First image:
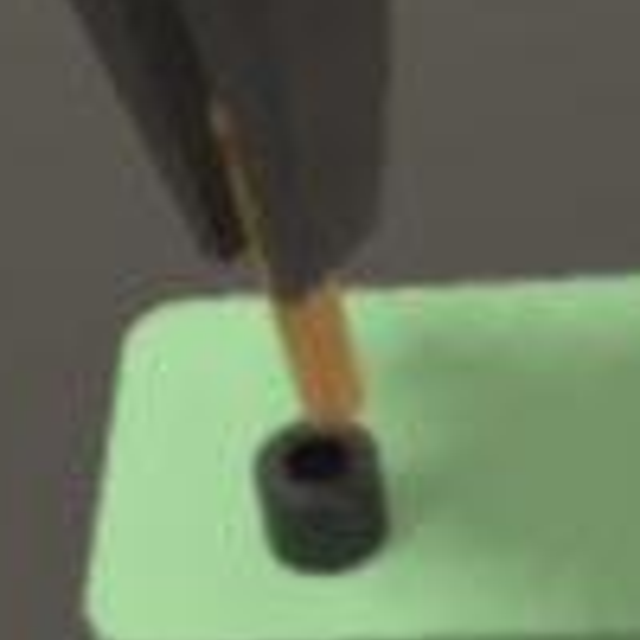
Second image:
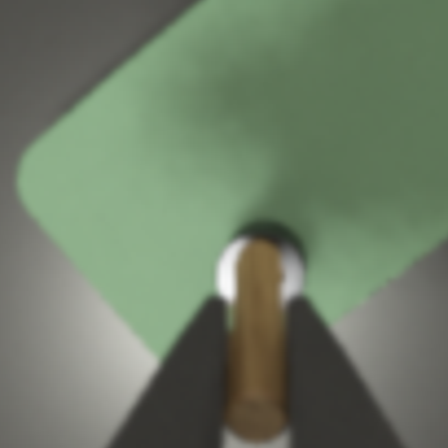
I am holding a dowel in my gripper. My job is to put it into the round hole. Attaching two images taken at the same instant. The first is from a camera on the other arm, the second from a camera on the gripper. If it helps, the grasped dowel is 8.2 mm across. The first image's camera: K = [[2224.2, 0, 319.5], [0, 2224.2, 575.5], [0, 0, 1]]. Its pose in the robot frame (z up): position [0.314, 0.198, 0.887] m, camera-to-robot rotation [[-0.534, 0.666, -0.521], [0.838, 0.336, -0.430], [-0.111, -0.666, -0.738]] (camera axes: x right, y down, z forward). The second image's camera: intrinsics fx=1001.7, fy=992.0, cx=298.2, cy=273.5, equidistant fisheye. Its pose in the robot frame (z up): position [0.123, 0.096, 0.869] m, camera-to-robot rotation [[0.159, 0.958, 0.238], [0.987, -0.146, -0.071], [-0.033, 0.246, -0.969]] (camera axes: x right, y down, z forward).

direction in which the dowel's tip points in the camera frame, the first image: [0.17, 0.53, 0.83]
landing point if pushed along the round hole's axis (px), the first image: [338, 439]
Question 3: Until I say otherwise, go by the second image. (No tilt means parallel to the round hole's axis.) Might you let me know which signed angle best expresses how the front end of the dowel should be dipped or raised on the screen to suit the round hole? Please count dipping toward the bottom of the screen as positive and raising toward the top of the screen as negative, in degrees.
+9°
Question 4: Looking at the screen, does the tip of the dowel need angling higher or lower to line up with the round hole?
Lower
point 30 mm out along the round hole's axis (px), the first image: [285, 270]
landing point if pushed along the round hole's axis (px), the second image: [260, 253]
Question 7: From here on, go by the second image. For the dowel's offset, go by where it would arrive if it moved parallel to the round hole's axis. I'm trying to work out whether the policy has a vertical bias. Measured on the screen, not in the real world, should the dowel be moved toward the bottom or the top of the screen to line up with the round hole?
Bottom
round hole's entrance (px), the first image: [315, 459]
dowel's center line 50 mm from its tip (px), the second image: [256, 414]
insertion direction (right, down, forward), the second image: [0.03, -0.25, 0.97]
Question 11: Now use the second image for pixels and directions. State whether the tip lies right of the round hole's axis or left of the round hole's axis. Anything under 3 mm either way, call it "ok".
ok
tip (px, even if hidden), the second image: [257, 261]
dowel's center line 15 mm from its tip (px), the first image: [311, 325]
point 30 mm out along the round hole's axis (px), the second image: [246, 326]
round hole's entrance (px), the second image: [260, 276]
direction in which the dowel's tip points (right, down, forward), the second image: [-0.03, -0.40, 0.92]
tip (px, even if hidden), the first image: [333, 402]
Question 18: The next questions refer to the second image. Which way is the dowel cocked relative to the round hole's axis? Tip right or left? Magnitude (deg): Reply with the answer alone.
left, 4°
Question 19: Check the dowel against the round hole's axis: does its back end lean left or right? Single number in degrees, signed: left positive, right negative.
-4
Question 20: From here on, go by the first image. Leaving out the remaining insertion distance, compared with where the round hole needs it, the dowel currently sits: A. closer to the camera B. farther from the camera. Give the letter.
B
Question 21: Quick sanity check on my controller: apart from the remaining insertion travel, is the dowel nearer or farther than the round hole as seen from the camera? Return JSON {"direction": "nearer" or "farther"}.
{"direction": "farther"}
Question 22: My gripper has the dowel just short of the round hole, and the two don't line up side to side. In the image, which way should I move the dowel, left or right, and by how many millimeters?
Left, 3.1 mm
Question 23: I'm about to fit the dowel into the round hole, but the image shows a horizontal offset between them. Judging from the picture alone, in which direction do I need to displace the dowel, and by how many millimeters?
Left, 3.1 mm.
